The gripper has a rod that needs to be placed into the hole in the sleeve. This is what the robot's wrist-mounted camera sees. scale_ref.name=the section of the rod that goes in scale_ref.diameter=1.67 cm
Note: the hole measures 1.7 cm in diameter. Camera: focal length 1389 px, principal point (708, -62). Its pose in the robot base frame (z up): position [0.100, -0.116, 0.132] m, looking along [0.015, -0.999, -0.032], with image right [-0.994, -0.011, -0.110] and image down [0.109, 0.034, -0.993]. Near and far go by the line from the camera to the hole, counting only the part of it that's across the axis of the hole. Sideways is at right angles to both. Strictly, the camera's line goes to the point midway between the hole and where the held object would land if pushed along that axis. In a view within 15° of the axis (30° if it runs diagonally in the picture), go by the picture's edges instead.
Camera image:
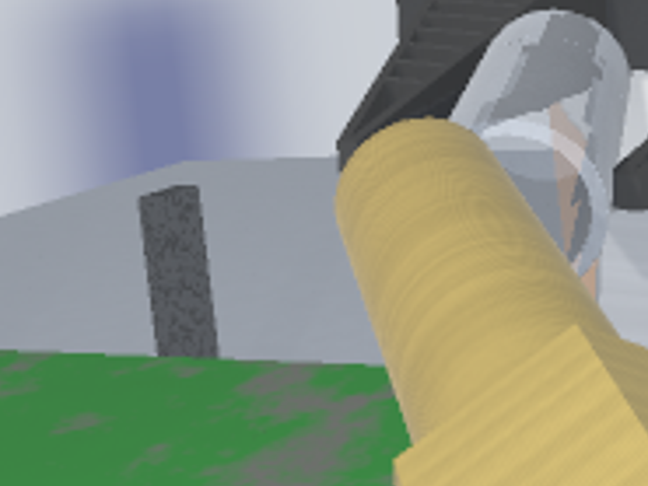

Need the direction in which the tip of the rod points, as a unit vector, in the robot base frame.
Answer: [0.36, -0.91, 0.21]
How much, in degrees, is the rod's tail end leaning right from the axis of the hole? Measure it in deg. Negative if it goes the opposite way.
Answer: 20
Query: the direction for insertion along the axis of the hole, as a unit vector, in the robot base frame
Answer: [0.00, -0.99, 0.16]
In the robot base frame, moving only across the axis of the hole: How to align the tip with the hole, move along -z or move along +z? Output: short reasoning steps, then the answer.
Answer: Move right ≈ 9.0 mm, along [-0.86, -0.08, -0.50]
Move farther from the camera ≈ -0.1 mm, along [0.50, -0.14, -0.85]
z: 9.0 × -0.5 + -0.1 × -0.85 = -4.4 mm
Answer: -z
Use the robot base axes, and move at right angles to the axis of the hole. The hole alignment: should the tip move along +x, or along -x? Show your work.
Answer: Move right ≈ 9.0 mm, along [-0.86, -0.08, -0.50]
Move farther from the camera ≈ -0.1 mm, along [0.50, -0.14, -0.85]
x: 9.0 × -0.86 + -0.1 × 0.5 = -7.8 mm
Answer: -x
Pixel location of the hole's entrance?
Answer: (510, 213)
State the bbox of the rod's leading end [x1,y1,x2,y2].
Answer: [335, 117, 501, 275]
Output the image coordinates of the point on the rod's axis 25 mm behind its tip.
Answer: (475, 306)
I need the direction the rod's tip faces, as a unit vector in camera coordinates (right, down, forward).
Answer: [-0.37, -0.20, 0.91]
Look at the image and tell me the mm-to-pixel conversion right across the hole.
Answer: 9.6
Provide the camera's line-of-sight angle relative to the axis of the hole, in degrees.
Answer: 23
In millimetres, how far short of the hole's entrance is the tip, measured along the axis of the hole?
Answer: 4.6 mm
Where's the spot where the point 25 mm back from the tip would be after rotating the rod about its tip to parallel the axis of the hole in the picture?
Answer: (360, 310)
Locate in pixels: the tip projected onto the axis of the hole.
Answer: (503, 230)
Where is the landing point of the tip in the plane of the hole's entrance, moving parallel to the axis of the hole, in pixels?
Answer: (428, 180)
